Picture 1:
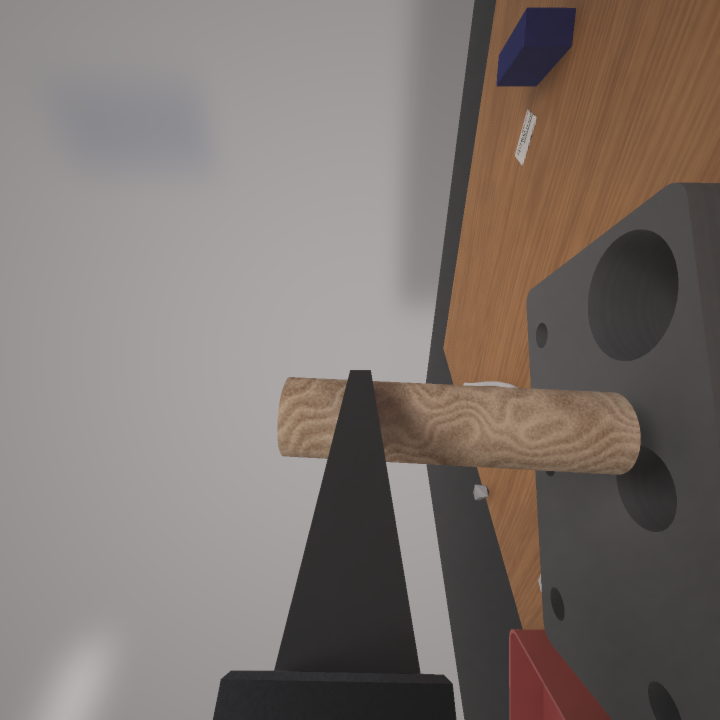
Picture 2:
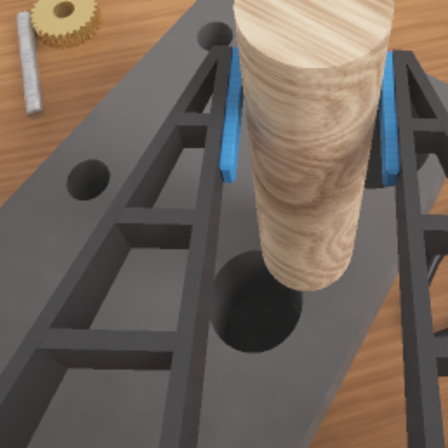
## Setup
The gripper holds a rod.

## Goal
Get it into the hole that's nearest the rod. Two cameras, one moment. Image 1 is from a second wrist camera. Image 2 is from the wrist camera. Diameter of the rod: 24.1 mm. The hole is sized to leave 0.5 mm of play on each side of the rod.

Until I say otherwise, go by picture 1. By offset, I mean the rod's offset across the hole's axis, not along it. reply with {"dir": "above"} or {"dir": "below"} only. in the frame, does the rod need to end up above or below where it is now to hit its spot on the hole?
{"dir": "below"}

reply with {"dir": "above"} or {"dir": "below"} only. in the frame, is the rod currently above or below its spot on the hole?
{"dir": "above"}

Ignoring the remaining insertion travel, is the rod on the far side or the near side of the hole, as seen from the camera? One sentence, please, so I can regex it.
It is on the near side.

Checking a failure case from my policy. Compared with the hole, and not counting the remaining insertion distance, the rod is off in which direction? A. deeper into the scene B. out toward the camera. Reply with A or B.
B

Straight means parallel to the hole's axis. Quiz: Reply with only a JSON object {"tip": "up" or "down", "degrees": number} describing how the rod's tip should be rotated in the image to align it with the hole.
{"tip": "up", "degrees": 2}

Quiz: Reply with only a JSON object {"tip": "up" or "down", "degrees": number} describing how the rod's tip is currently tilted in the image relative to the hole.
{"tip": "down", "degrees": 2}

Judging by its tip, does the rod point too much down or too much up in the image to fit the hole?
down
